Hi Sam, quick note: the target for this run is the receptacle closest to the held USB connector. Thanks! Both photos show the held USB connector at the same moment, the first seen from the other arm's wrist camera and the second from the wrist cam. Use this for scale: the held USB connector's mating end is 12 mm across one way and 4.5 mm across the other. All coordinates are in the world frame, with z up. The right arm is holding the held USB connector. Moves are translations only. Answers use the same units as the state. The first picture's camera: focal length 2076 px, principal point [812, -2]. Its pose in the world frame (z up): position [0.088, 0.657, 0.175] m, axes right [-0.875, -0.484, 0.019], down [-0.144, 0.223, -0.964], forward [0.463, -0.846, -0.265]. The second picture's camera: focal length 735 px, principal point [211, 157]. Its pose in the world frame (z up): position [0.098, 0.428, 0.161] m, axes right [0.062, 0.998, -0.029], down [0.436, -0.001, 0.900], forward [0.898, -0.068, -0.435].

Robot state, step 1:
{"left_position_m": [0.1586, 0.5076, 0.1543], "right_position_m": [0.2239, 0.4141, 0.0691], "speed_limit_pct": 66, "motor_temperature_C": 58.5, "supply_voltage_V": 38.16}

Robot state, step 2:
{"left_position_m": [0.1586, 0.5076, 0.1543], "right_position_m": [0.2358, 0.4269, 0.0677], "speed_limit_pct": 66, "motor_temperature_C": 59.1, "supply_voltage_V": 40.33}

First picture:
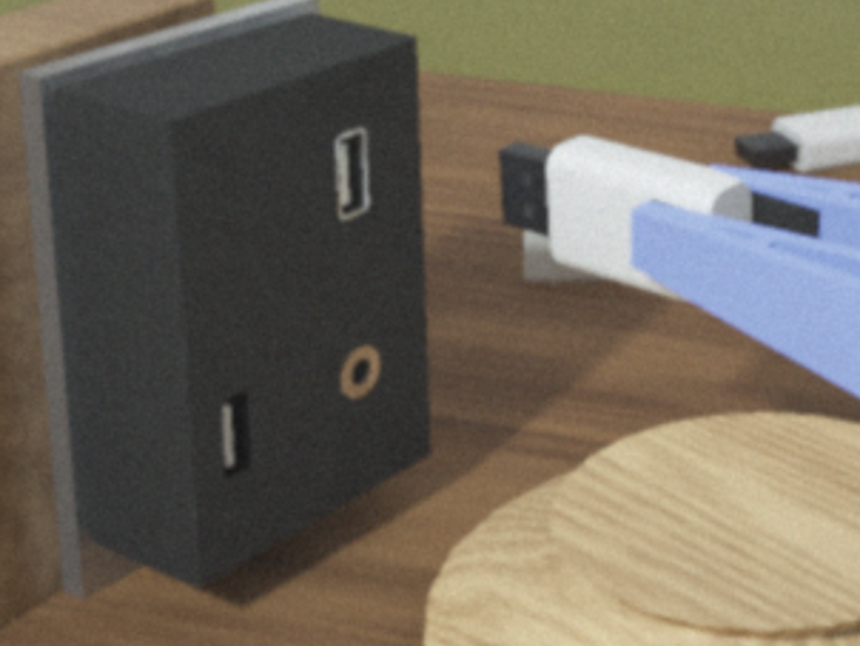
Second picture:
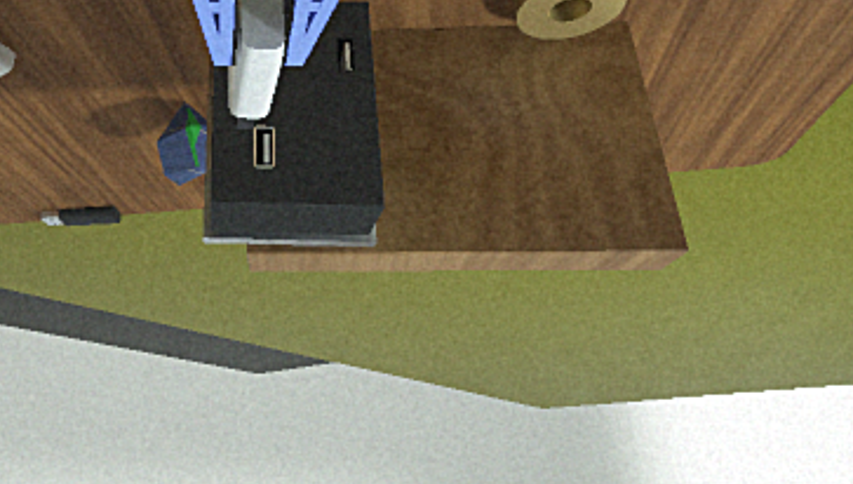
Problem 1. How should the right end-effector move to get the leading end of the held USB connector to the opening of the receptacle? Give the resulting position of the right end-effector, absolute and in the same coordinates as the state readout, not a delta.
[0.2617, 0.4323, 0.0657]
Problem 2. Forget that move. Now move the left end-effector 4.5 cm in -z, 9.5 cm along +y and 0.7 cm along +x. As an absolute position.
[0.1656, 0.6026, 0.1093]
